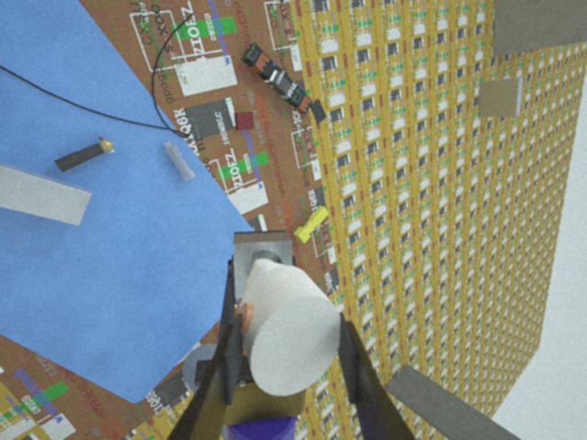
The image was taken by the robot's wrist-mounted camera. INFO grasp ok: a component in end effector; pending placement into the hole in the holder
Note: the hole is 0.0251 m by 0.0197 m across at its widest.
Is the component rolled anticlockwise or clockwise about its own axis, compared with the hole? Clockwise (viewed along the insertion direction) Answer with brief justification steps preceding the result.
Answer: Across its leading end, its midline runs from x=253, y=294 to x=266, y=259
Matched to the hole, that would run from x=260, y=295 to x=259, y=259
So it's rolled about 21° clockwise
So: clockwise
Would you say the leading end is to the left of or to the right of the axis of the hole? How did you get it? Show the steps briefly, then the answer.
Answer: Leading end at x=260, y=277, hole at x=263, y=269
Gap along the axis ≈ 11.6 mm
Pushed straight in, it lands at x=259, y=270
Its miss has a component of 4.6 px to the left
Scale that way ≈ 1.57 px/mm
Offset = 4.6 / 1.57 = 2.9 mm
So: left
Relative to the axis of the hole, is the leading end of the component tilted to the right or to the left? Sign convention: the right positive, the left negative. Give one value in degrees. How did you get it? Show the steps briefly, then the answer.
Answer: Leading end at x=260, y=277
50 mm back along its center line: x=284, y=322
If it were straight, that would be at x=267, y=321
The difference has a component of 17.2 px to the right
At about 2.21 px/mm, that's 17.2 / 2.21 = 7.8 mm
Its tail end leans asin(7.8 / 50) = 9° that way, so its leading end points to the left
So: -9
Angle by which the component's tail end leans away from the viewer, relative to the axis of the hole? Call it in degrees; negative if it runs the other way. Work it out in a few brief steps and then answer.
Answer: If it were straight, the component would be seen about 24° from end-on
It's seen about 28° from end-on
Its tail end leans 28 - 24 = 4° away from the viewer, so its leading end points toward the viewer
So: 4
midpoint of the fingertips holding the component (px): x=290, y=333
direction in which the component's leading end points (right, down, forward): [-0.32, -0.24, 0.92]
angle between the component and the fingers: 18°
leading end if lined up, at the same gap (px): x=265, y=276
